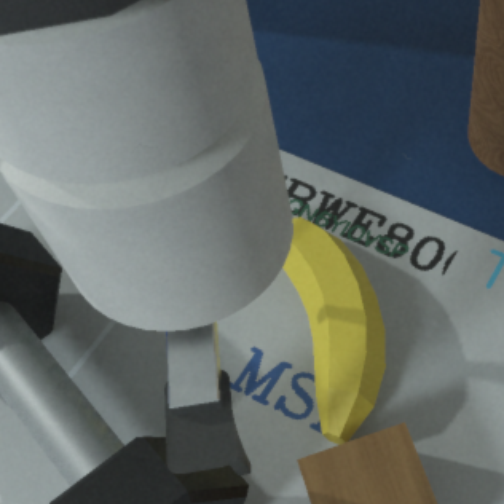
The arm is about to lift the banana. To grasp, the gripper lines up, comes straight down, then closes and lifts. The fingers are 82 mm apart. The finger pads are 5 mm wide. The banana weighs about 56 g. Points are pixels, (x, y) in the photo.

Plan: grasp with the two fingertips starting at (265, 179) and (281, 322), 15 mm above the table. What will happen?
It slips out as the fingers close.
